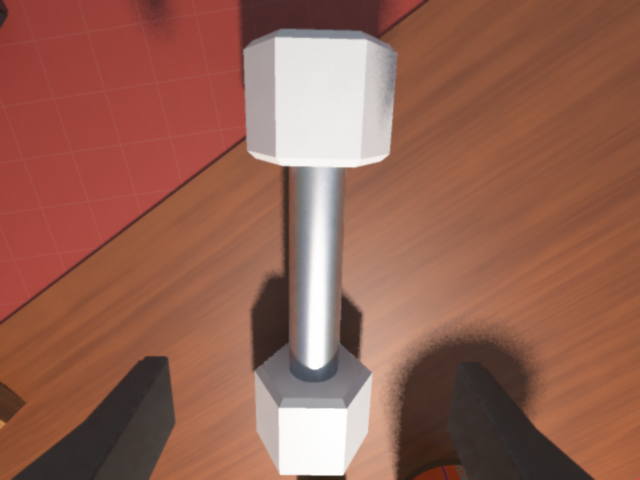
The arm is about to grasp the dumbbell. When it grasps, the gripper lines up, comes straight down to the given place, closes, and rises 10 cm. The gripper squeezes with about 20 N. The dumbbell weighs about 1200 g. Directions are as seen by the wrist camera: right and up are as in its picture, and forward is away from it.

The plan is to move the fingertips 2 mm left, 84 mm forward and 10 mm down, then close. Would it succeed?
No
